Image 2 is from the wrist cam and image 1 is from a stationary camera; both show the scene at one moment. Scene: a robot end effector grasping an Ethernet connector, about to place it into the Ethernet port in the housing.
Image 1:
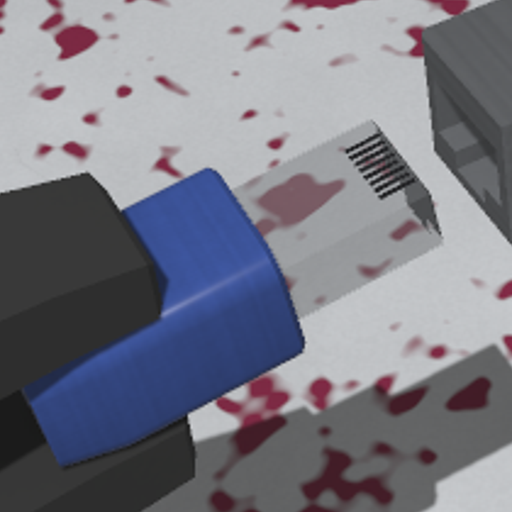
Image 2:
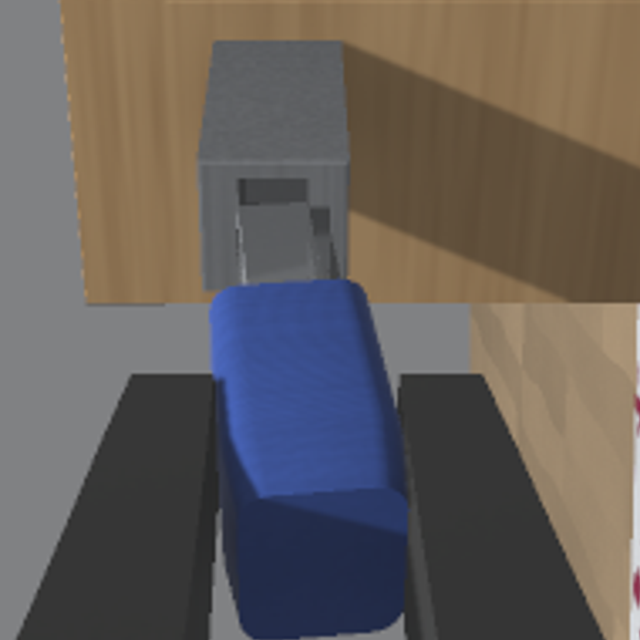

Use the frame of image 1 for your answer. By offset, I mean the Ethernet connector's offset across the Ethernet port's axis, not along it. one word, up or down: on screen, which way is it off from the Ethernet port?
down

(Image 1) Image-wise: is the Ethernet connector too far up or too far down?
Too far down

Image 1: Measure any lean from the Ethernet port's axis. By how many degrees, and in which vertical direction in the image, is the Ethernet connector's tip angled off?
4° up

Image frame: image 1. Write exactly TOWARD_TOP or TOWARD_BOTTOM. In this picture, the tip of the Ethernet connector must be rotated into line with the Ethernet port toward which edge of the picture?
TOWARD_BOTTOM

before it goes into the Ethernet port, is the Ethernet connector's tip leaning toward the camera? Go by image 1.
yes

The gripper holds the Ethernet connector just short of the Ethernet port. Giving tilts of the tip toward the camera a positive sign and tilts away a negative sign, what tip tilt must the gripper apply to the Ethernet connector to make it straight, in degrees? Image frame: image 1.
-5°

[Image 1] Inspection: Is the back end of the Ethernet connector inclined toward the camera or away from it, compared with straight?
The back end is inclined 5° away from the camera.

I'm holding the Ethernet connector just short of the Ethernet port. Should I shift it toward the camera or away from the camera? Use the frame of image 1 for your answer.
I should shift it away from the camera.
